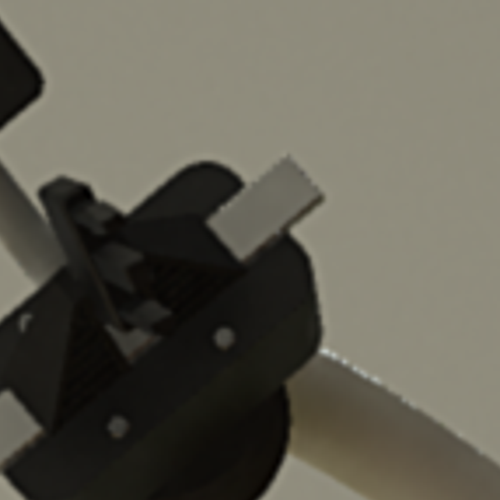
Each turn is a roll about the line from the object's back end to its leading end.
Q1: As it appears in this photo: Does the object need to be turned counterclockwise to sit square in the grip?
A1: Yes
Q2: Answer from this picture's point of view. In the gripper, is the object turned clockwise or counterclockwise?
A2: Clockwise
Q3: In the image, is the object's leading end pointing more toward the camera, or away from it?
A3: Toward
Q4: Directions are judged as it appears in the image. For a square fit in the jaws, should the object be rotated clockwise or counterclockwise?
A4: Counterclockwise
